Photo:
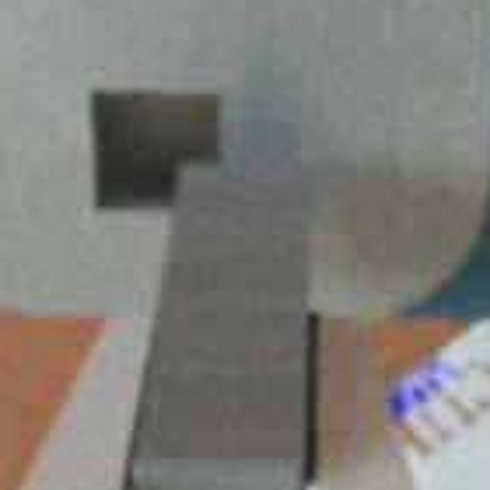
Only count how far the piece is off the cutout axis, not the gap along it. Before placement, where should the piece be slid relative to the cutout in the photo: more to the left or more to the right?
It should be slid more to the left.
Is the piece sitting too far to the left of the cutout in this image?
No
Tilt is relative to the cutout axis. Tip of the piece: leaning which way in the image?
Left
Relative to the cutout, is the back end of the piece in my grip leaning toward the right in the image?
Yes
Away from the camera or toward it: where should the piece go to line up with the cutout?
Toward it
